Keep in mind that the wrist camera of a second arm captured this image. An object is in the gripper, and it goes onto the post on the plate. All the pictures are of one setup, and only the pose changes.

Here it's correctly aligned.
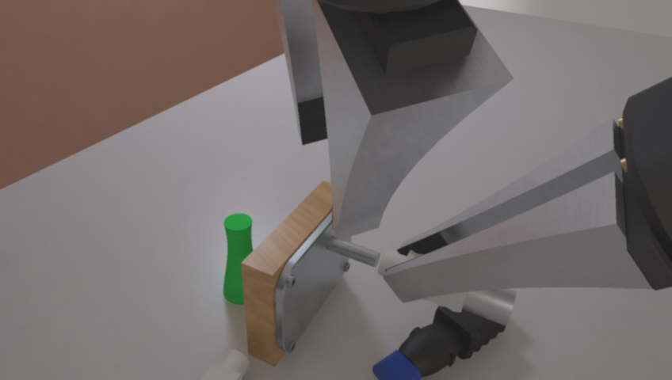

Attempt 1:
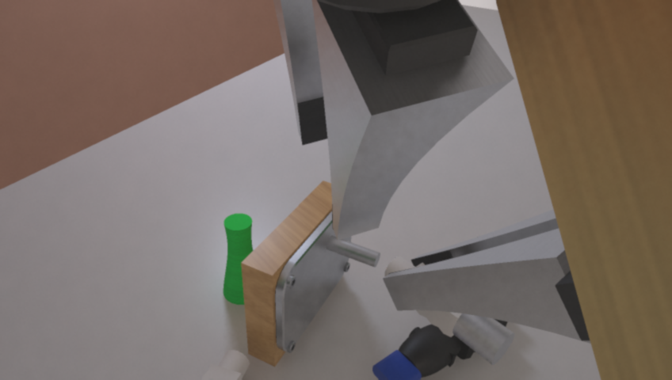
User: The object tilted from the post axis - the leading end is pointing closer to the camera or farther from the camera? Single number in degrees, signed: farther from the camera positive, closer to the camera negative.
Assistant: 16.0

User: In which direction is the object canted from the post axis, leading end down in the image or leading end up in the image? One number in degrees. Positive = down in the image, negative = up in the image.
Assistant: -15.1

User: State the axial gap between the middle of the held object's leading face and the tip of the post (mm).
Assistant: 8.2 mm

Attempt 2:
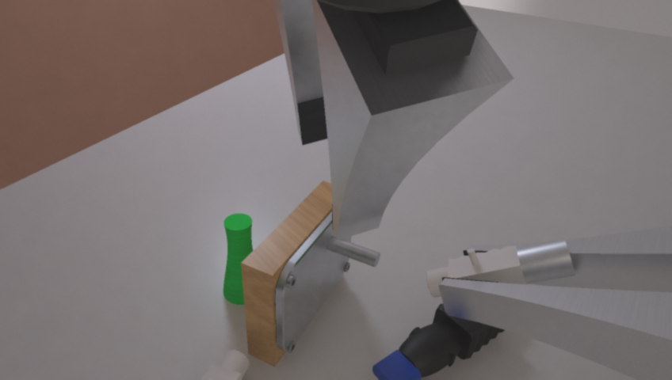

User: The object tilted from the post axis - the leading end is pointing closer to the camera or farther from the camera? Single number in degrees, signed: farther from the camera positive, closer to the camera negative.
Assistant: 10.5

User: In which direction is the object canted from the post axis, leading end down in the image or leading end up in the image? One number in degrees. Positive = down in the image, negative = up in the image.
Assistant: 30.6

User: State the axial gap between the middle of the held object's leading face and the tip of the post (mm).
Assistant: 27.6 mm

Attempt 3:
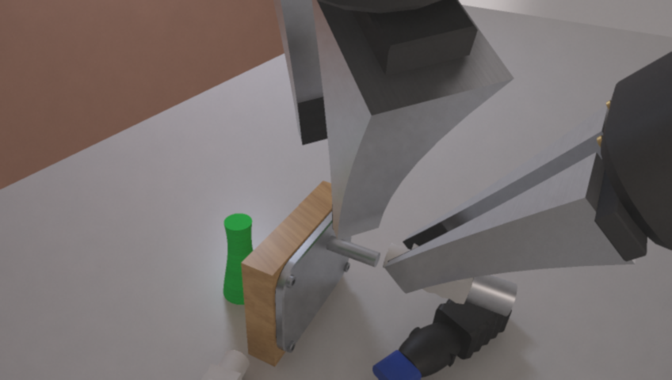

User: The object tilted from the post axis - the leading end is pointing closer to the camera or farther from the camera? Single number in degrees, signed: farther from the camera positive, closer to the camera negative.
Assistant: -7.5

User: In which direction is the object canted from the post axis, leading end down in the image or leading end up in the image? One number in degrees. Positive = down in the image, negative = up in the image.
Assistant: 0.0

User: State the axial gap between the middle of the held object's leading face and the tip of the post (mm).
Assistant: 3.1 mm

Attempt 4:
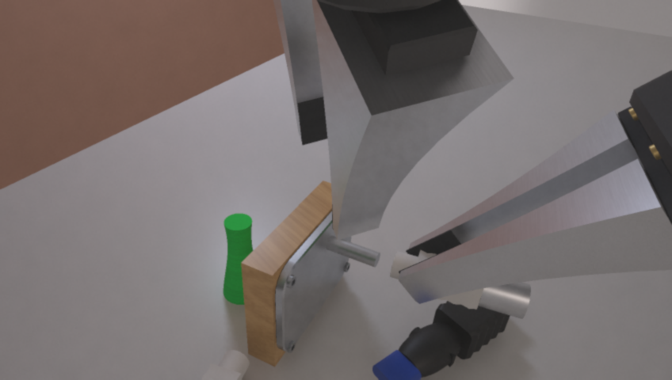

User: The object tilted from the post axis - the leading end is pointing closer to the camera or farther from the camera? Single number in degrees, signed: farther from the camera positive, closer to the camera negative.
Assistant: -5.6

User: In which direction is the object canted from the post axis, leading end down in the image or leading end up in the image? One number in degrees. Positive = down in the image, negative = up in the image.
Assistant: 4.2

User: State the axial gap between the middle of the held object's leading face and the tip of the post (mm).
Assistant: 8.5 mm
